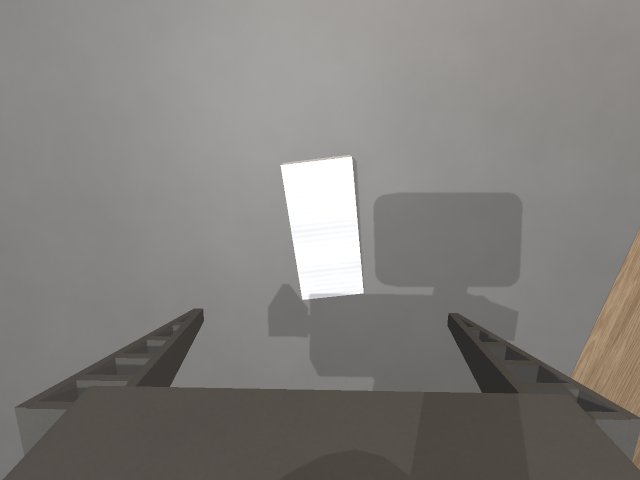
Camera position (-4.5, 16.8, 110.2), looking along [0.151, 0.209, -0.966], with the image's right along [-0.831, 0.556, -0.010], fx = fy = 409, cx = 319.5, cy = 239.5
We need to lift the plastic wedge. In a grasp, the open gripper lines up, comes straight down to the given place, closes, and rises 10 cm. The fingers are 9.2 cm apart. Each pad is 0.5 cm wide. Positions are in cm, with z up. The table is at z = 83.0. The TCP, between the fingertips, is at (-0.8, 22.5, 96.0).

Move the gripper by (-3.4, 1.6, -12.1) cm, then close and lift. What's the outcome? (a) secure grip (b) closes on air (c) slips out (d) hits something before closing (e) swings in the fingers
d
